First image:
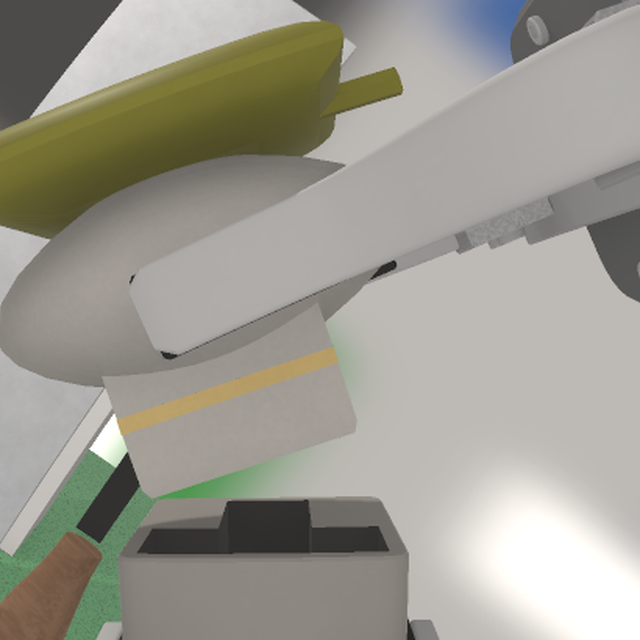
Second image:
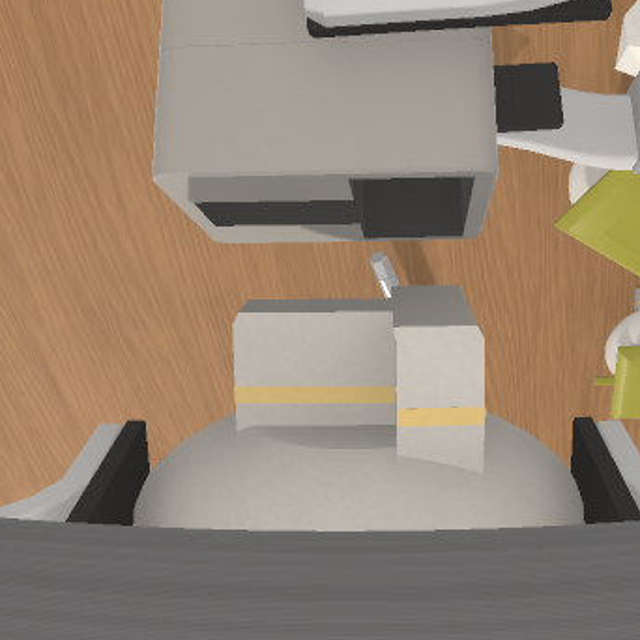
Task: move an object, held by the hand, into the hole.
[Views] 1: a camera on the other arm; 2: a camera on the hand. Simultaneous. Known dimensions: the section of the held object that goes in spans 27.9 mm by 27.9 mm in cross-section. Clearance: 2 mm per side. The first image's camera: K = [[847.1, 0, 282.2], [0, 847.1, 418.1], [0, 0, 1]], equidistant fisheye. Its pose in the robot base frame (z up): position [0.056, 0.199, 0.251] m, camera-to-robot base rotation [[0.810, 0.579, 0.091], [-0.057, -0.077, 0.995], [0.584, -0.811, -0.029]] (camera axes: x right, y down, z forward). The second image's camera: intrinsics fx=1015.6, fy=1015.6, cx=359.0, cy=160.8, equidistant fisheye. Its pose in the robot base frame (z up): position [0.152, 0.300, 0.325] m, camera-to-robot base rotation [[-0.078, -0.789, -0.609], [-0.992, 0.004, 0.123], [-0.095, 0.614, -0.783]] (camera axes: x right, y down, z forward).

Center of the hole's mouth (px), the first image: (265, 523)
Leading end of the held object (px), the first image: (259, 449)
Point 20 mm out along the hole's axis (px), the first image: (263, 383)
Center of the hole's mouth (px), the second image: (335, 212)
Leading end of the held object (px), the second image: (354, 304)
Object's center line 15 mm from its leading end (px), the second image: (357, 426)
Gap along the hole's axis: 11 mm
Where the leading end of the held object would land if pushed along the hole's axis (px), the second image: (354, 213)
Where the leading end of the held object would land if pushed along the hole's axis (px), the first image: (260, 527)

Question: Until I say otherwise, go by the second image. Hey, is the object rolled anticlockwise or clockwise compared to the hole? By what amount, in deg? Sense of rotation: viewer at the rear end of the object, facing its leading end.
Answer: 2° clockwise

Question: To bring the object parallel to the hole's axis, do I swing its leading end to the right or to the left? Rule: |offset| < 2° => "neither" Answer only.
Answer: neither

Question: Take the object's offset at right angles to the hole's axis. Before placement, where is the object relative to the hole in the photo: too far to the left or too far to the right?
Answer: It's too far to the right.

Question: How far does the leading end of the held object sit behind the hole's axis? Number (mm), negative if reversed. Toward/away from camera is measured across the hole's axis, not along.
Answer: 1

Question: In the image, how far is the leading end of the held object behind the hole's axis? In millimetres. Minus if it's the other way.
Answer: 1

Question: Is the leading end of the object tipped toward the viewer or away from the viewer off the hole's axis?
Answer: Toward

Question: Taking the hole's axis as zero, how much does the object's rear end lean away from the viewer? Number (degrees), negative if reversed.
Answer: 18

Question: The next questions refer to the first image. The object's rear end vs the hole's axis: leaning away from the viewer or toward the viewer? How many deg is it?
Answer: 1° away
